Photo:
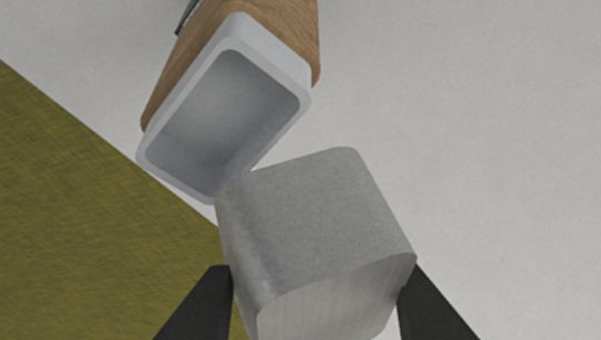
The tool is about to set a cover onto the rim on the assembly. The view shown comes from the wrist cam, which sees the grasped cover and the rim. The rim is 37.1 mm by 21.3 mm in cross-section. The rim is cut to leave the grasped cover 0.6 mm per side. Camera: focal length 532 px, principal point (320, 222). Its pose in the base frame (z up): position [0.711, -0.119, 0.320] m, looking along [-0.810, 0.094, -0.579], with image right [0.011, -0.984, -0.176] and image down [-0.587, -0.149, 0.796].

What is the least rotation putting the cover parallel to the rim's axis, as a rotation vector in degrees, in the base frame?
[-21, 17, 9]
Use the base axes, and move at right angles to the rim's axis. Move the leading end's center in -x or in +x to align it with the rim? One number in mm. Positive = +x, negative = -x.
+11.9
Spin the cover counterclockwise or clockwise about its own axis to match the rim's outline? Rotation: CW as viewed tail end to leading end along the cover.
clockwise
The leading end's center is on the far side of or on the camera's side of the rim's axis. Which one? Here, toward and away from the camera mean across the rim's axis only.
far side
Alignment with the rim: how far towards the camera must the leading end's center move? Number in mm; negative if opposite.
+9.6
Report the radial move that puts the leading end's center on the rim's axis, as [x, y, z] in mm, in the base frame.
[11.9, 14.2, -0.1]
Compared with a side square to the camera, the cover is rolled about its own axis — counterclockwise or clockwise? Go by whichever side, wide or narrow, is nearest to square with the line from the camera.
clockwise
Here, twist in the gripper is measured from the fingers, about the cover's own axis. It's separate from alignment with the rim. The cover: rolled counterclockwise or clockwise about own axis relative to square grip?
clockwise
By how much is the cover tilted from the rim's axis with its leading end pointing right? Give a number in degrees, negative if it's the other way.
-25
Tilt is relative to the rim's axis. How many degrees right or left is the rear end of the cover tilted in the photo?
25° right.
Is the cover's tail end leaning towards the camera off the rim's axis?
no
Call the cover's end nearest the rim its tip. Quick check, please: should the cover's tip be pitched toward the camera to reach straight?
No
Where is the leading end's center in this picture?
(288, 225)
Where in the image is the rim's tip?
(220, 130)
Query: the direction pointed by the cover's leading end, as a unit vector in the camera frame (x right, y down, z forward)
[-0.38, -0.80, 0.46]
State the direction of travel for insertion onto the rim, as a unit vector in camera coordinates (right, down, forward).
[-0.02, -0.65, 0.76]
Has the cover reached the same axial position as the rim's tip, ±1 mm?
no
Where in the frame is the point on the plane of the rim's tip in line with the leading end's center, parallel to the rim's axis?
(289, 178)
